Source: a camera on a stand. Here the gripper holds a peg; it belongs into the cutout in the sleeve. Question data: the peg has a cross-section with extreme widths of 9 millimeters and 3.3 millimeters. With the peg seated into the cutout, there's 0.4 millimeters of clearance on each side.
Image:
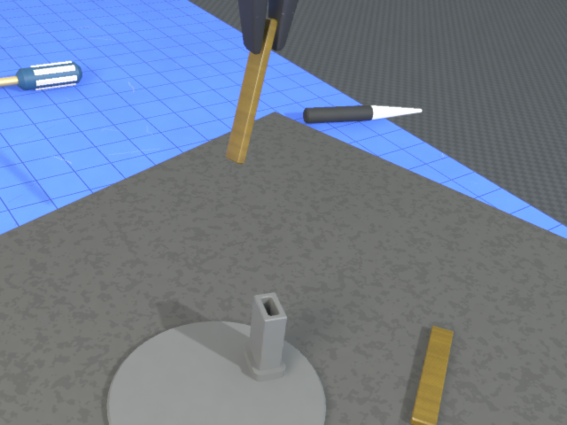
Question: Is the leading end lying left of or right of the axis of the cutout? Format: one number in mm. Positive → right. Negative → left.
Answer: -17.6
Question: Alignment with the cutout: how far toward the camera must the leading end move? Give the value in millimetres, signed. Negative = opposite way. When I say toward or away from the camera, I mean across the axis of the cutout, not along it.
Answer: +37.9
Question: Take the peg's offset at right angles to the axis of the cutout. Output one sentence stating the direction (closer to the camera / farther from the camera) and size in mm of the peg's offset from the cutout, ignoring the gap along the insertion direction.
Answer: The peg is 37.9 mm farther from the camera.
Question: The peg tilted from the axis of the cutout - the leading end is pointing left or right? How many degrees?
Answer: left, 8 degrees
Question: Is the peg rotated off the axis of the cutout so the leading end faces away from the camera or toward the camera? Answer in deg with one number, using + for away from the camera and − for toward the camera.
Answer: -19
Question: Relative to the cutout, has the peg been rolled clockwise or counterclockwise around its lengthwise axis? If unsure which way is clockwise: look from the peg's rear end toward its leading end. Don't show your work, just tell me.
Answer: counterclockwise
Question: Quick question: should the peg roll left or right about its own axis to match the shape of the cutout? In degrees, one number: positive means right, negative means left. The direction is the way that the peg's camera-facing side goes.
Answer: -16
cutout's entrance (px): (270, 305)
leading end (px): (234, 161)
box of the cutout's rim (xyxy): [260, 296, 279, 315]
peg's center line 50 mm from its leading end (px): (265, 26)
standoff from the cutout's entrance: 36.4 mm
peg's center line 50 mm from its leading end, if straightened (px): (243, 30)
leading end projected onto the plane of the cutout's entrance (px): (229, 239)
